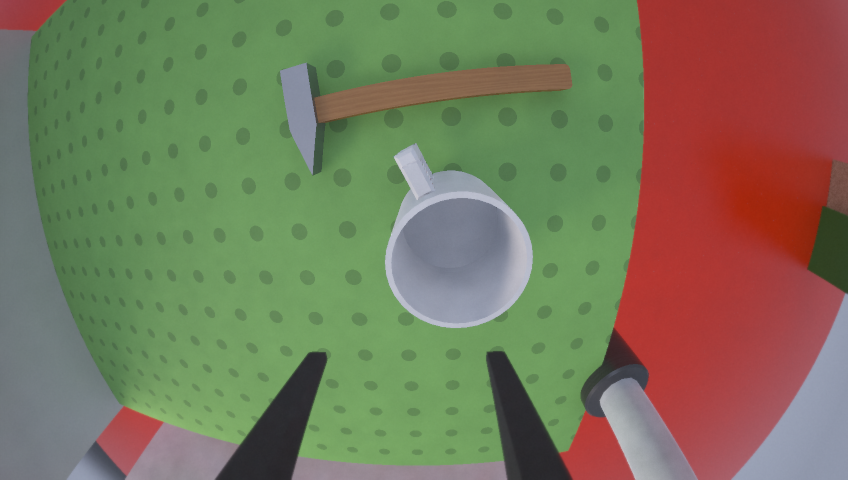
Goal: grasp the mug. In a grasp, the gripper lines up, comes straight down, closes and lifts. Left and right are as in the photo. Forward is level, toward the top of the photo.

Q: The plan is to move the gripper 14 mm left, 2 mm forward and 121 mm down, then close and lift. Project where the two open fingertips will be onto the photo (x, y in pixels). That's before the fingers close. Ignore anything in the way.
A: [355, 239] and [437, 236]

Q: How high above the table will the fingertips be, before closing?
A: 45 mm

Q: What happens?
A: It's held firmly, and lifts cleanly.

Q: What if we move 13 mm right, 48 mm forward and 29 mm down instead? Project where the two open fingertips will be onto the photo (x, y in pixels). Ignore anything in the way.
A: [365, 205] and [516, 201]

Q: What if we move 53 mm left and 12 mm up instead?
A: [195, 358] and [328, 375]
